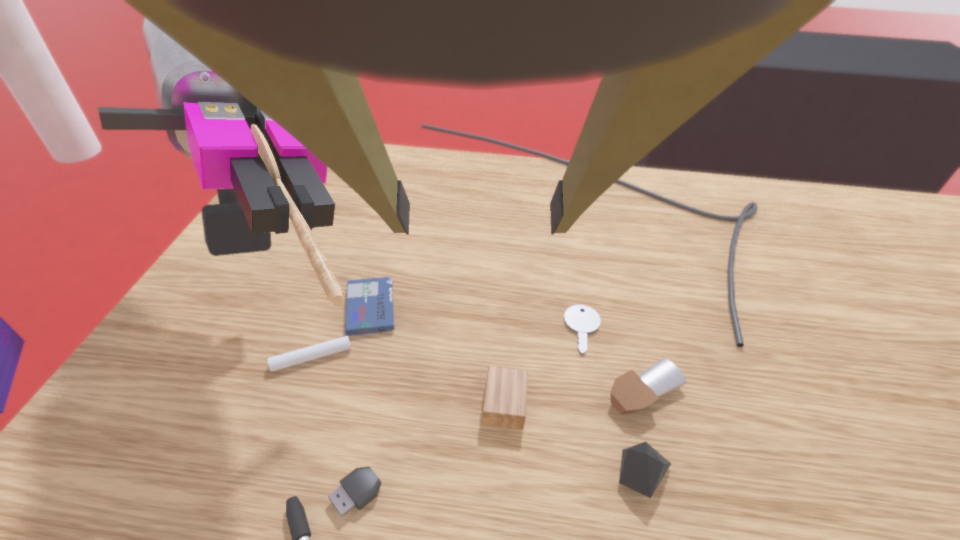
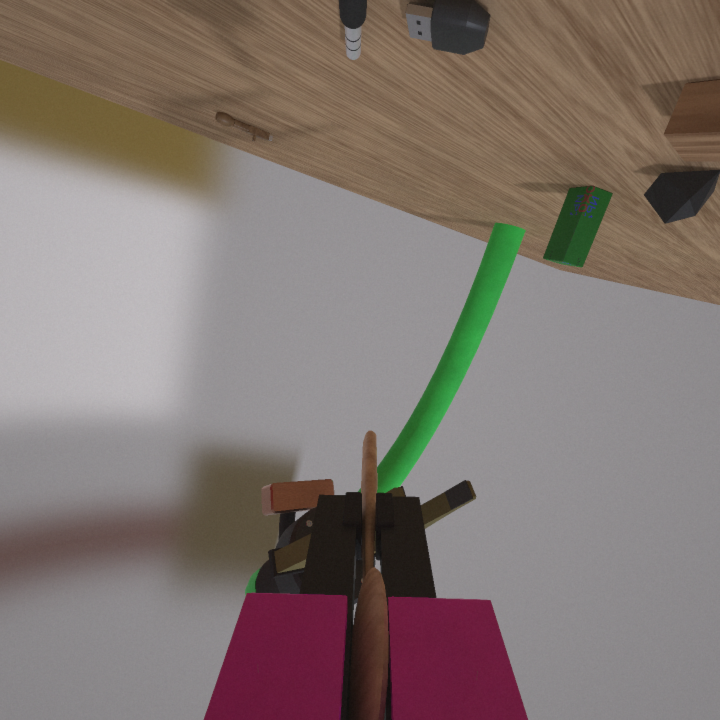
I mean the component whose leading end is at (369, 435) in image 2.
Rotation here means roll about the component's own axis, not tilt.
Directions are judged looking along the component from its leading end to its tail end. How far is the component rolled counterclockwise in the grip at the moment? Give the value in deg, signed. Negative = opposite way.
14.5
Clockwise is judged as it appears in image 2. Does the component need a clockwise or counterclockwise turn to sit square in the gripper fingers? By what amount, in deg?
counterclockwise, 14.5°
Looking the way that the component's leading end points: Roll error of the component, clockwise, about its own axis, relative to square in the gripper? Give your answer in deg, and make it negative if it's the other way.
14.5
